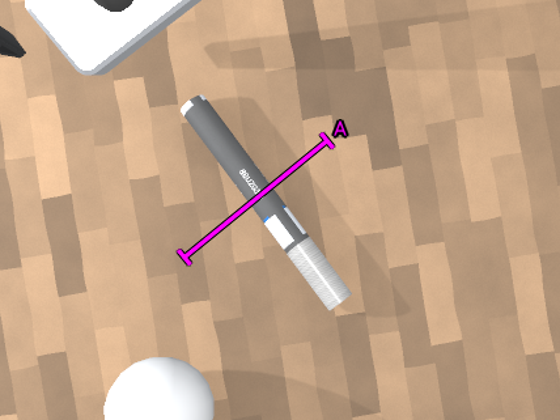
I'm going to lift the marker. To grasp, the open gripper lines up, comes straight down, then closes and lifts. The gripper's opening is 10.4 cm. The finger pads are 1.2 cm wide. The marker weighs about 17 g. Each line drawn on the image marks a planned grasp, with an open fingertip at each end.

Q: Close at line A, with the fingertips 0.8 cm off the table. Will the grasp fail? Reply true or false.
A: false
